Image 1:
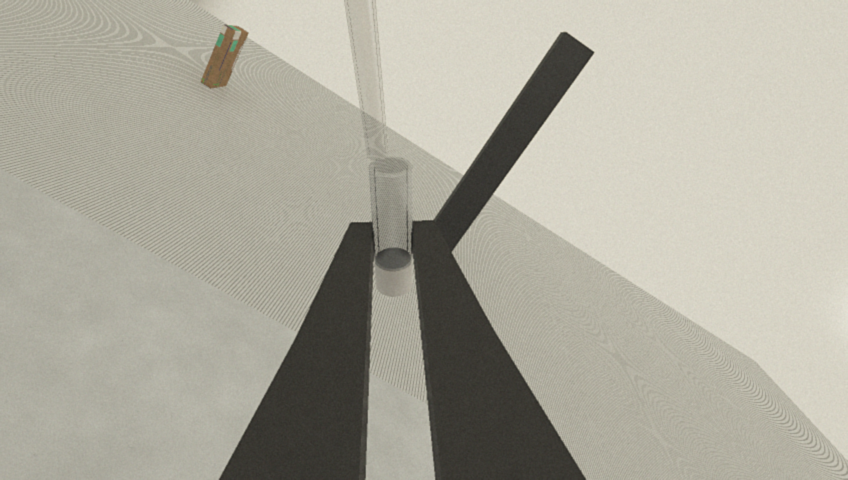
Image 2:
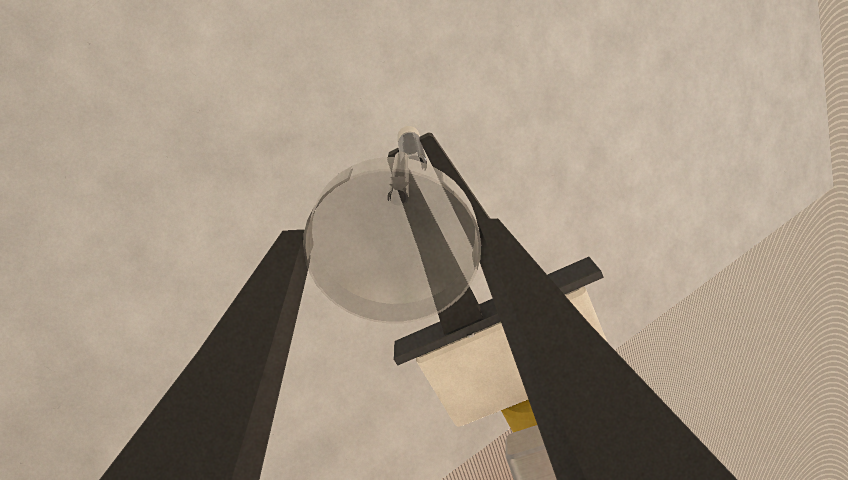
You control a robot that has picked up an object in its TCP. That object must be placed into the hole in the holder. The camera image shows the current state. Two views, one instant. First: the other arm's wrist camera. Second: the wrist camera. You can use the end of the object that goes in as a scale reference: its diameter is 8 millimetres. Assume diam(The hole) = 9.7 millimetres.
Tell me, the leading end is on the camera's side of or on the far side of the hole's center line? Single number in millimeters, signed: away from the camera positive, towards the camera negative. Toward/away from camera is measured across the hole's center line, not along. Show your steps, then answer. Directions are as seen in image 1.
Image 1: leading end at (377, 155), hole at (390, 165)
Image 2: leading end at (401, 158), hole at (414, 165)
Let g be the gap along the axis, d the offset away from image 1's camera, and s the offset to the right in image 1
s ≈ -3.6 mm
In image 1 it looks 3.1 mm out along the axis: 0.89 g + 0.46 d + 0.01 s = 3.1
In image 2 it looks -4.3 mm out along the axis: 0.35 g - 0.9 d - 0.27 s = -4.3
Solving: g = 0.4 mm, d = 6.0 mm
Final answer: 6.0
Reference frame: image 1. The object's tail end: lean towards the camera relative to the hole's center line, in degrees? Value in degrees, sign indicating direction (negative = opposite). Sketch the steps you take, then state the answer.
Leading end at (377, 155)
30 mm back along its center line: (365, 49)
If it were straight, that would be at (372, 50)
The difference has a component of 1.3 px away from the camera
At about 1.03 px/mm, that's 1.3 / 1.03 = 1.3 mm
Its tail end leans asin(1.3 / 30) = 2° that way, so its leading end points towards the camera
Final answer: -2
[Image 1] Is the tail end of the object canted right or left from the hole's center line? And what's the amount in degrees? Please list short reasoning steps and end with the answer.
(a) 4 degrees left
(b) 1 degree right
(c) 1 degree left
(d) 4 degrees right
Leading end at (377, 155)
30 mm back along its center line: (365, 49)
If it were straight, that would be at (372, 50)
The difference has a component of 7.3 px left
At about 3.85 px/mm, that's 7.3 / 3.85 = 1.9 mm
Its tail end leans asin(1.9 / 30) = 4° that way, so its leading end points right
Final answer: a
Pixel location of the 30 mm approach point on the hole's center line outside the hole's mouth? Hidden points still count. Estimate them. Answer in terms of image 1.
(387, 58)
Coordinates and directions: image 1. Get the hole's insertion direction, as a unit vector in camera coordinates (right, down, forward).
[-0.01, 0.81, 0.59]
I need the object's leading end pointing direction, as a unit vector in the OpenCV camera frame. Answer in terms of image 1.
[0.05, 0.83, 0.56]
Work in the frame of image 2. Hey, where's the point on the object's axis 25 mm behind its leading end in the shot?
(399, 177)
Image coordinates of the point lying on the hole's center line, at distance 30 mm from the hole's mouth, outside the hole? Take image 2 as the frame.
(418, 189)
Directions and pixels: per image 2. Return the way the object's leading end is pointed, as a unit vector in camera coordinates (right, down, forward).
[-0.01, -0.47, 0.88]
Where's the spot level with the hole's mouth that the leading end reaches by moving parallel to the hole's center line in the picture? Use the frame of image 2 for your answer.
(401, 157)
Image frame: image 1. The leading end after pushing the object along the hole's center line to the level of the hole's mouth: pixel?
(378, 156)
